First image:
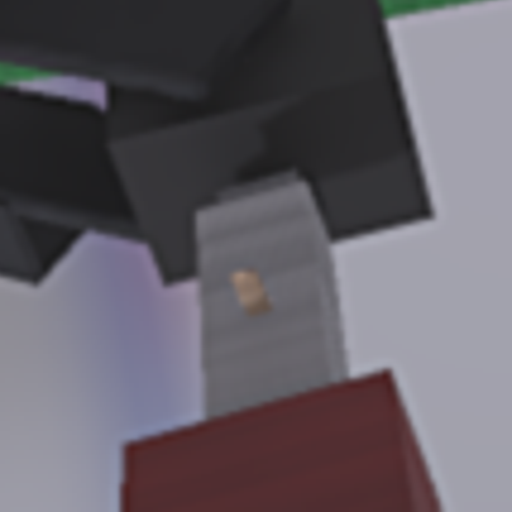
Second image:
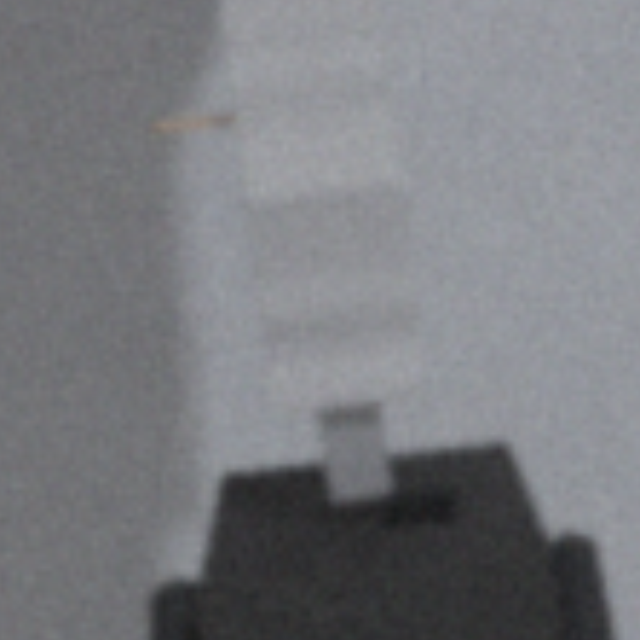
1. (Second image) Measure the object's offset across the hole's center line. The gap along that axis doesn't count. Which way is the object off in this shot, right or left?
It's off to the left.
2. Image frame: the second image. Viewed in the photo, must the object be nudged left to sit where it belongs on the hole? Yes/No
No
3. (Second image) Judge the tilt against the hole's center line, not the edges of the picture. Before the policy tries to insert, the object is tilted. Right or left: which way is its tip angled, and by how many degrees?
Right, 1.7 degrees
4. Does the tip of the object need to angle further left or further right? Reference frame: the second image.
Further left
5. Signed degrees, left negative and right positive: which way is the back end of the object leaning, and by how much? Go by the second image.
-1.7°
